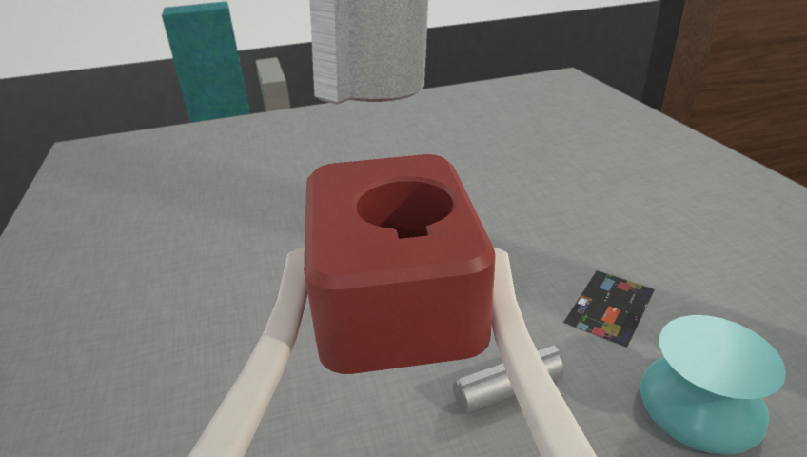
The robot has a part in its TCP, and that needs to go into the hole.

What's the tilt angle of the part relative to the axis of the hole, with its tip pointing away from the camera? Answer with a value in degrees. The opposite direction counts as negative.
-1.7
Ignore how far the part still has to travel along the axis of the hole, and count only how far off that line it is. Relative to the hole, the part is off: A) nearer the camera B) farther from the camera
B
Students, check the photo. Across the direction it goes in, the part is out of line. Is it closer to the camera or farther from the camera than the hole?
Farther
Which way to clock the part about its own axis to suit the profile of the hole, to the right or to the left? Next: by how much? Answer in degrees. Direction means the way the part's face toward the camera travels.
41.9° right
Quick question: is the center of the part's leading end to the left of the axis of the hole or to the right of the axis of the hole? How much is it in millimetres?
6 mm left
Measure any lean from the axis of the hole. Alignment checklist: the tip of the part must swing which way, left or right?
right
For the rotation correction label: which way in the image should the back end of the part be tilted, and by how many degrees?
Left, 4.2°
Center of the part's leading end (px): (371,86)
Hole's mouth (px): (404,200)
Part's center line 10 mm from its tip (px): (371,42)
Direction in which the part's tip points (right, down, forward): [-0.03, 0.86, 0.50]
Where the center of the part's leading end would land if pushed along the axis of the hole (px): (380,199)
